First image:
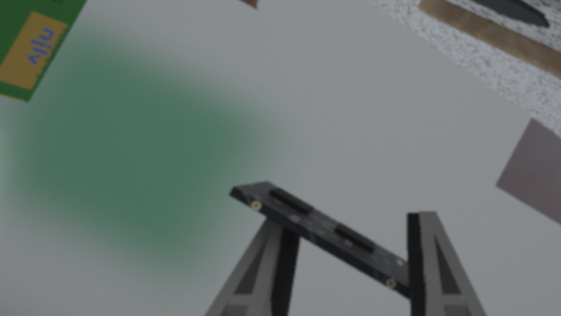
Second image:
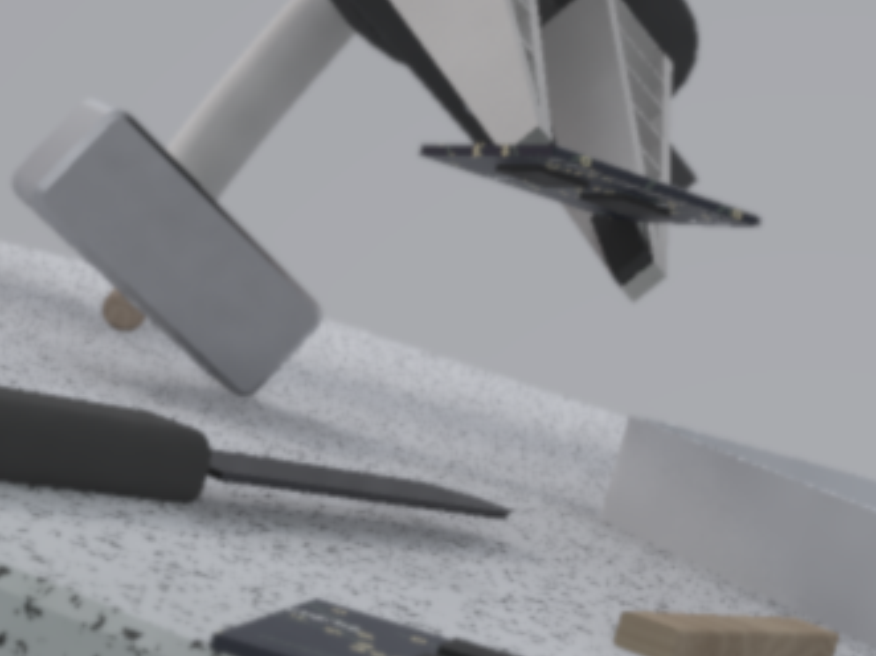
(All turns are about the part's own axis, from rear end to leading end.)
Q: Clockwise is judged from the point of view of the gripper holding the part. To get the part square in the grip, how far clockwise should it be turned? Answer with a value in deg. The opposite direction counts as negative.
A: -29.1
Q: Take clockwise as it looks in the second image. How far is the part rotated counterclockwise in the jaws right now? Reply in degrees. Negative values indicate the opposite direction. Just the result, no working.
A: 29.1
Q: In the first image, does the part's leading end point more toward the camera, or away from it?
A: Away
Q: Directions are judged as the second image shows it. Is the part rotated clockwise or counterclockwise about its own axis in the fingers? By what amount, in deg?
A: 29.1 degrees counterclockwise
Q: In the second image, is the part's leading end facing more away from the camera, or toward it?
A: Toward
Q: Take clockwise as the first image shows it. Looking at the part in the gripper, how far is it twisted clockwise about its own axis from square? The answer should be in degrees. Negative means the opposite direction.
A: 29.1
